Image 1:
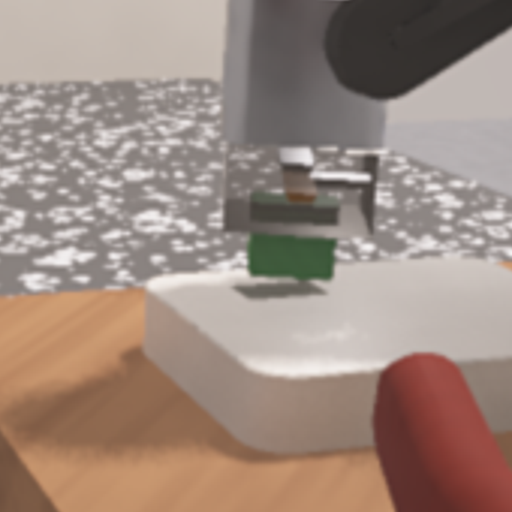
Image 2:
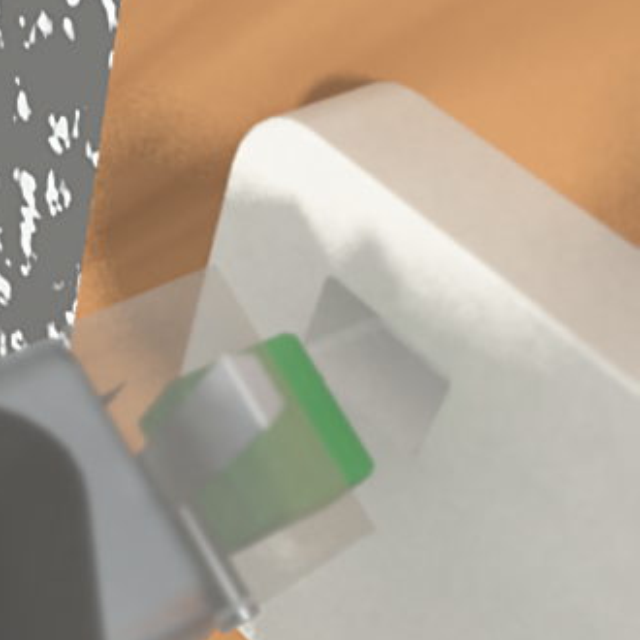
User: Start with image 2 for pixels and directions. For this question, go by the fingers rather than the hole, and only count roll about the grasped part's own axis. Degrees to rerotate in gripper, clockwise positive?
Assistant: -22°
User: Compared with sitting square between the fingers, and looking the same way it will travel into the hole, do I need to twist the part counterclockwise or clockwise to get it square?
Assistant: counterclockwise
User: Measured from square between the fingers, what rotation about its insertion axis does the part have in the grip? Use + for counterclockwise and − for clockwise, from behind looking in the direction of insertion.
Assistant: -22°
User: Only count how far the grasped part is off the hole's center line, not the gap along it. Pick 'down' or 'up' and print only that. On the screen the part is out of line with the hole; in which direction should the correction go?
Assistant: up
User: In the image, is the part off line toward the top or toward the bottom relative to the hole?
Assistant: Toward the bottom
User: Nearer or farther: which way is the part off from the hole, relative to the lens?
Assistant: Farther
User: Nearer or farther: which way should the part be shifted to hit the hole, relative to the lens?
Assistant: Nearer
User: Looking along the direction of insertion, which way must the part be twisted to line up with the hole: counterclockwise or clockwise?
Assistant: counterclockwise
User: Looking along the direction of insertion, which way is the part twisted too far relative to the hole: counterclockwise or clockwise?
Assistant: clockwise
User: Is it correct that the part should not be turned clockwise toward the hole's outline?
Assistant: Yes
